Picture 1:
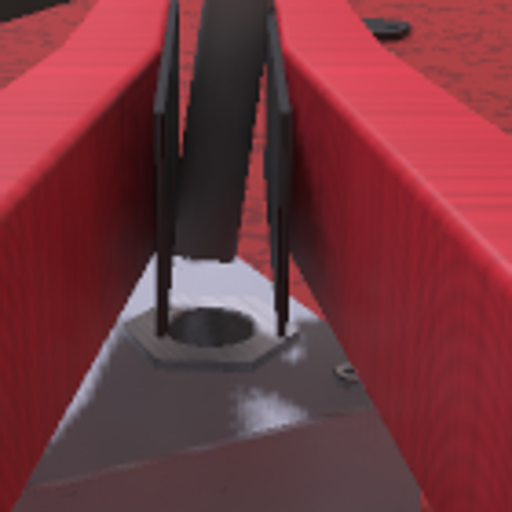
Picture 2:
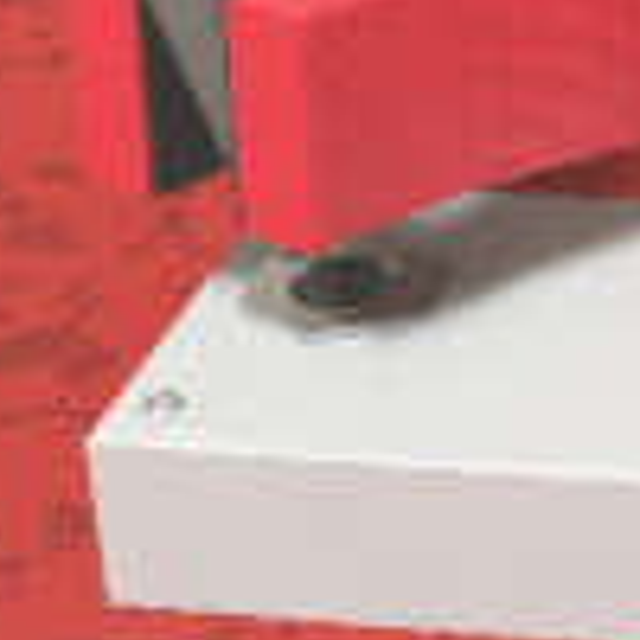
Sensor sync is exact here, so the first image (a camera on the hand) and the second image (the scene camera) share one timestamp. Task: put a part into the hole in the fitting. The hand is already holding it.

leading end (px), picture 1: (200, 255)
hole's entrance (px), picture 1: (210, 326)
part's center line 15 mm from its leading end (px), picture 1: (219, 129)
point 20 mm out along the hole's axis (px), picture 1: (210, 160)
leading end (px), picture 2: (312, 233)
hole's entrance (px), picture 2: (343, 282)
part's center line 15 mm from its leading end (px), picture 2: (247, 100)
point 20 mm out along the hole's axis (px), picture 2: (318, 85)
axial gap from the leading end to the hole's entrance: 7 mm
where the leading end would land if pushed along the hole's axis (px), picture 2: (321, 302)
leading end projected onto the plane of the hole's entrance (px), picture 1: (201, 312)
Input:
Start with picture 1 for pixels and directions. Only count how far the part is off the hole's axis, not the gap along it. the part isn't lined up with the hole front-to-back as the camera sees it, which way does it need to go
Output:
forward, toward the camera
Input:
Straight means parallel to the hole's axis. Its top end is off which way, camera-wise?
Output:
Away from the camera.
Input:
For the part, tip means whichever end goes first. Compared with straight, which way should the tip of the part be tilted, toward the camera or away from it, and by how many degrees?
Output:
Away from the camera, 14°
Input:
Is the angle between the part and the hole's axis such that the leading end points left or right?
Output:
left
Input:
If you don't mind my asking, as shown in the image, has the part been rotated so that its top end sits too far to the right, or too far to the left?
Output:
Its top end sits 8° too far to the right.
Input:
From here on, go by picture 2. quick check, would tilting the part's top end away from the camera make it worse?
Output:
no
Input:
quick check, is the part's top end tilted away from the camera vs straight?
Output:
no
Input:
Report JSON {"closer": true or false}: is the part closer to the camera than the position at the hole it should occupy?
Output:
{"closer": true}
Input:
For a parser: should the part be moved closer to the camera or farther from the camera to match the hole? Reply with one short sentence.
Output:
It should be moved farther from the camera.
